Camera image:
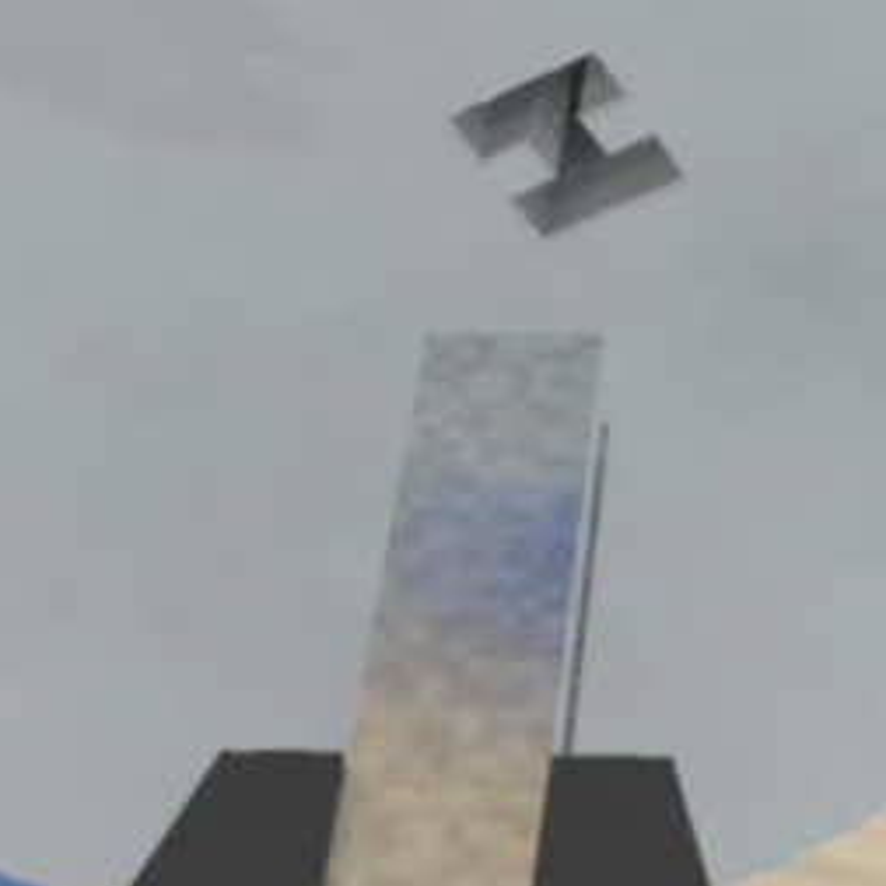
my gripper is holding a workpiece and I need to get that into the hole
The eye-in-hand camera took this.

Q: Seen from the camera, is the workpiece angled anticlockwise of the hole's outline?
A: No
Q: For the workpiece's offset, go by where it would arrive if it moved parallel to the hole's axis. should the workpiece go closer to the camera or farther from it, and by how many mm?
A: closer to the camera, 5 mm
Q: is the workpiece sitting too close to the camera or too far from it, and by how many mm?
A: too far from the camera, 5 mm
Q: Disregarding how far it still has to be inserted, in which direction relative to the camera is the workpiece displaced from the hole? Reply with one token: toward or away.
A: away
